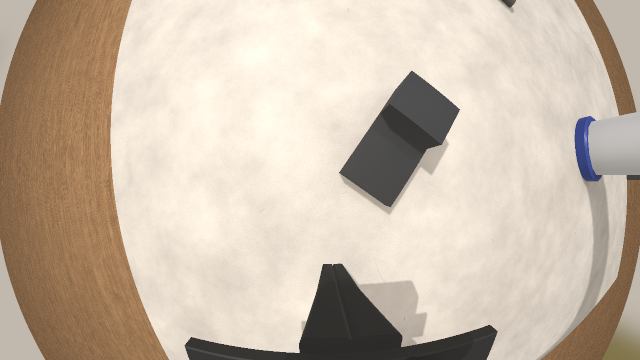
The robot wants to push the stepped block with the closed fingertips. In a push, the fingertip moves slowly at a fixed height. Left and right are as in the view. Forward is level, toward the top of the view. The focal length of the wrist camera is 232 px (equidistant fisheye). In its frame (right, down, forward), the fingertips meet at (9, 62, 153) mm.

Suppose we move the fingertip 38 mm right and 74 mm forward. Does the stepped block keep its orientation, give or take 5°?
Yes
